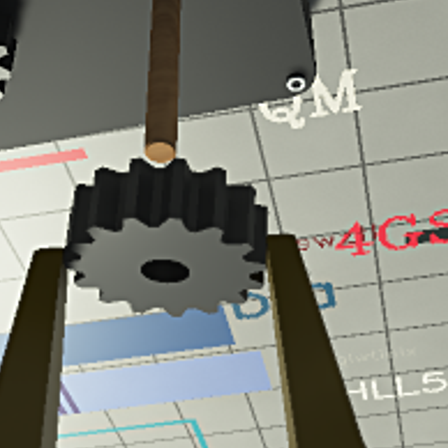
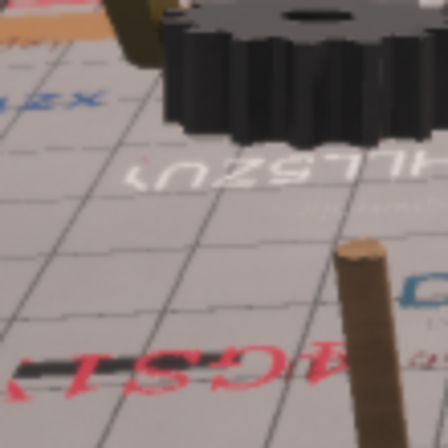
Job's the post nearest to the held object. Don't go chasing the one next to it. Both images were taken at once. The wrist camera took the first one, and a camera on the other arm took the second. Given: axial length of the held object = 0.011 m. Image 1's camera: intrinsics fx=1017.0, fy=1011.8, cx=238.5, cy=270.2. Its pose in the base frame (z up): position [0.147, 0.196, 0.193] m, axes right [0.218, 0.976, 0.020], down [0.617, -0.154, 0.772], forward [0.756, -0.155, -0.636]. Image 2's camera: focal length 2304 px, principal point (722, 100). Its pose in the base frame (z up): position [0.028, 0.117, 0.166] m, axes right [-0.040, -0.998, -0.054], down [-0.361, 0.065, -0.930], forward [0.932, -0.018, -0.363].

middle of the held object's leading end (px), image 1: (170, 214)
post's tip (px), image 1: (160, 152)
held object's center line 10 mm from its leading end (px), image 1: (165, 263)
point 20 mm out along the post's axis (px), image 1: (157, 232)
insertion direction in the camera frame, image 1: [-0.02, -0.77, 0.64]
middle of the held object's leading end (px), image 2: (317, 115)
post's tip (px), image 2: (359, 248)
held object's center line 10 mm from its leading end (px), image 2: (317, 29)
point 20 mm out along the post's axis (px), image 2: (339, 88)
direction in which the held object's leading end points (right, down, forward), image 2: [-0.04, 0.98, 0.20]
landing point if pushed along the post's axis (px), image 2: (334, 254)
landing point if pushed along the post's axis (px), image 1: (172, 145)
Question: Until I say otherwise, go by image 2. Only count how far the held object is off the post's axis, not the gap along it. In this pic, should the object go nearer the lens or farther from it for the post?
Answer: Farther
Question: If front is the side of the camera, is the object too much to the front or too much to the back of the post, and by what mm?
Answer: Too much to the front, 0.9 mm.
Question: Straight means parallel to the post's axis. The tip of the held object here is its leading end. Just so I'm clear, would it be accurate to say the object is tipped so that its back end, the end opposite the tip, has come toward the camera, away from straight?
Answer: No
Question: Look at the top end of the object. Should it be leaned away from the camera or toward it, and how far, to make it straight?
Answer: Toward the camera, 8 degrees
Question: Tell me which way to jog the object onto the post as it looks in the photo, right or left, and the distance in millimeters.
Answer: Right, 2.9 millimeters
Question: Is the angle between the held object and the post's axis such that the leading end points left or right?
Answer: left
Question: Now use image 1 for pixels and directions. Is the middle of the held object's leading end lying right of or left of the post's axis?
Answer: right
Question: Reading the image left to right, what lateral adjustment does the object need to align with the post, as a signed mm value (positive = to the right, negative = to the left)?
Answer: -2.2 mm
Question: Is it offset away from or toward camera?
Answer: Toward
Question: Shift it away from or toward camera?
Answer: Away
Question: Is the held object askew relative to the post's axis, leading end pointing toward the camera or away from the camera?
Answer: toward
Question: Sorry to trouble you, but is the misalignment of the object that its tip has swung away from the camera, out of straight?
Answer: No
